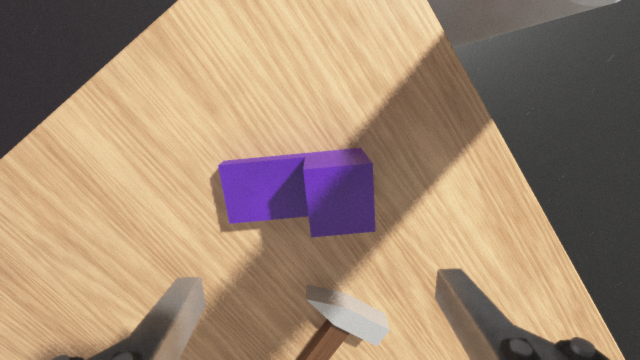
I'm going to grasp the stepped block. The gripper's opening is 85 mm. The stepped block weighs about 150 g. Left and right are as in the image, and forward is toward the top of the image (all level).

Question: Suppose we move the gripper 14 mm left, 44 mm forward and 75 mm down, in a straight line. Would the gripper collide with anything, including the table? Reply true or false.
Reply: false
